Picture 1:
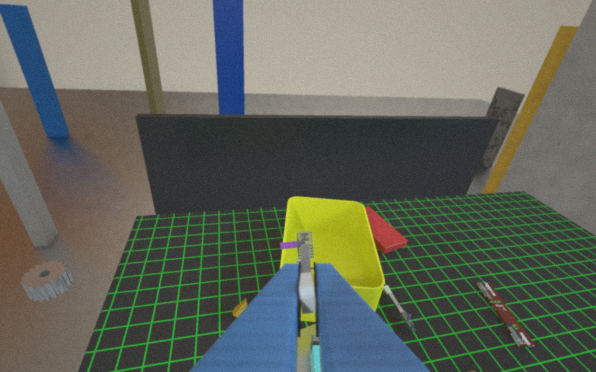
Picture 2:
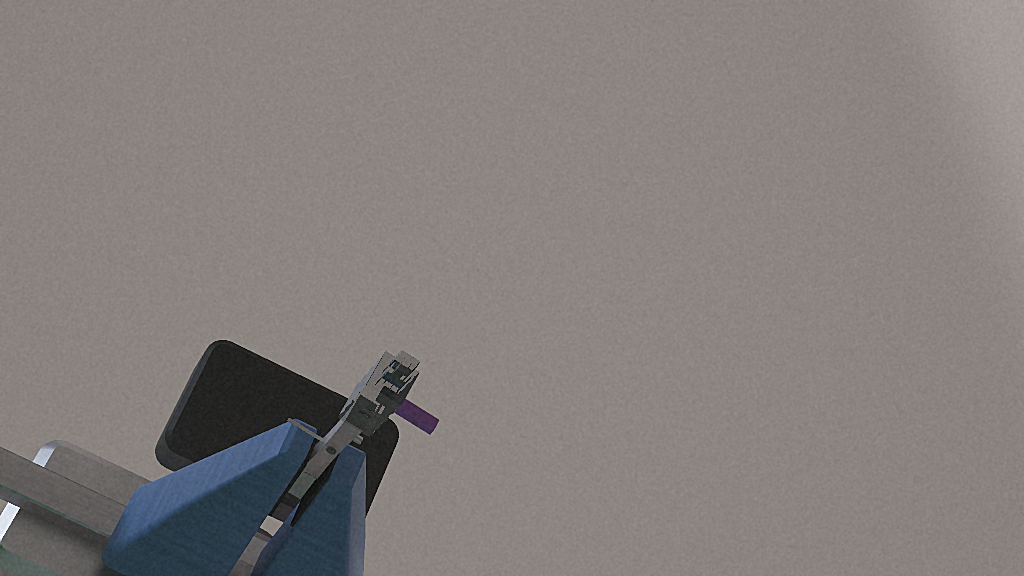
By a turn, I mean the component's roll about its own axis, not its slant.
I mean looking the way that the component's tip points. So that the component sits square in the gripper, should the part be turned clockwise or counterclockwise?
Clockwise
